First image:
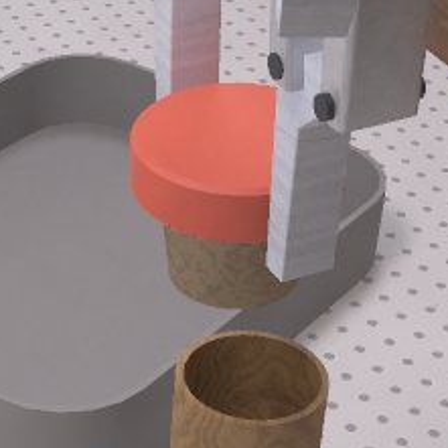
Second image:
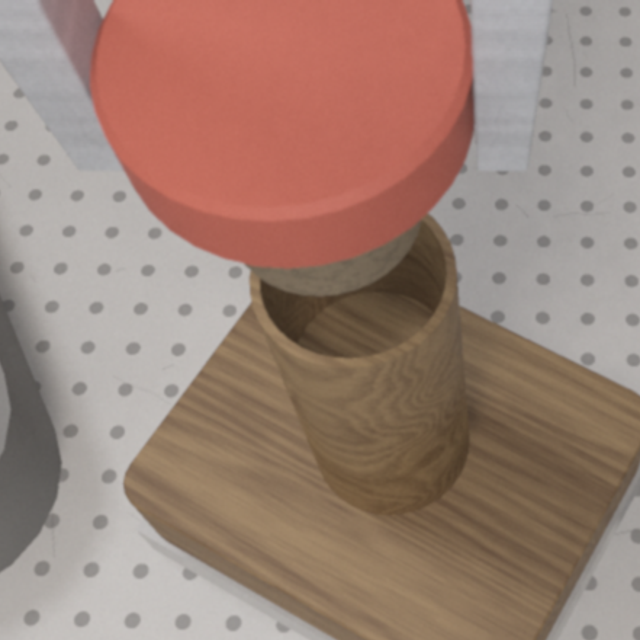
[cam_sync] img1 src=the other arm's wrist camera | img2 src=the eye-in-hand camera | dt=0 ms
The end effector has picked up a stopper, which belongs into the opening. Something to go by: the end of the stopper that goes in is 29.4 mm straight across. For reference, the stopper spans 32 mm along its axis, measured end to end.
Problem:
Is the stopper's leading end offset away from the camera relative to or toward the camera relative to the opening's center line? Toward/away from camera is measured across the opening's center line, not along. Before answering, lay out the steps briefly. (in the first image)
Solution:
The first image: lower end at (233, 270), opening at (252, 376)
The second image: lower end at (324, 207), opening at (353, 274)
Let g be the gap along the axis, d the offset away from the first image's camera, and s the offset to the right in the first image
s ≈ -6.1 mm
In the first image it looks 20.6 mm out along the axis: 0.79 g + 0.61 d + 0.01 s = 20.6
In the second image it looks -1.7 mm across the axis (right is positive): -0.7 d + 0.72 s = -1.7
Solving: g = 29.1 mm, d = -3.8 mm
Answer: Toward

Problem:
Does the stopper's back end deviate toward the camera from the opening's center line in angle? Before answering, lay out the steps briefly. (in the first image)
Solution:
If it were straight, the stopper would be seen about 56° from end-on
It's seen about 55° from end-on
Its back end leans 56 - 55 = 1° toward the camera, so its lower end points away from the camera
Answer: Yes

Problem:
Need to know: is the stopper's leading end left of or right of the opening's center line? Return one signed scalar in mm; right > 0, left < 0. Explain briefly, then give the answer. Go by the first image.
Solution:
Lower end at (233, 270), opening at (252, 376)
Gap along the axis ≈ 29.0 mm
Pushed straight in, it lands at (222, 384)
Its miss has a component of 28.7 px left
Scale that way ≈ 4.69 px/mm
Offset = 28.7 / 4.69 = 6.1 mm
Answer: -6.1

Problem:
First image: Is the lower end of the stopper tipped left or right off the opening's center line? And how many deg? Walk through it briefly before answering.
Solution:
Lower end at (233, 270)
30 mm back along its center line: (239, 140)
If it were straight, that would be at (246, 138)
The difference has a component of 6.7 px left
At about 5.29 px/mm, that's 6.7 / 5.29 = 1.3 mm
Its back end leans asin(1.3 / 30) = 2° that way, so its lower end points right
Answer: Right, 2 deg
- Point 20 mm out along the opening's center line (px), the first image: (261, 299)
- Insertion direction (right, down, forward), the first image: [-0.05, 0.81, 0.59]
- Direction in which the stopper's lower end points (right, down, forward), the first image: [-0.01, 0.79, 0.61]
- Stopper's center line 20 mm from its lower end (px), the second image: (299, 115)
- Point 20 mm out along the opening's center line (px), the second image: (336, 201)
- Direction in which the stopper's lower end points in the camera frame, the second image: [0.00, 0.38, 0.93]
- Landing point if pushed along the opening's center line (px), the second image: (351, 314)

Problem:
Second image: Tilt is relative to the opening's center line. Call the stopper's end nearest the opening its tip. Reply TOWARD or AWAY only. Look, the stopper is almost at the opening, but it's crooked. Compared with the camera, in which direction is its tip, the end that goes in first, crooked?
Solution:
AWAY

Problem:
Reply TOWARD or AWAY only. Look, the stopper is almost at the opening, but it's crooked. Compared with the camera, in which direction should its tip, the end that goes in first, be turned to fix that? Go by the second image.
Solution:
TOWARD
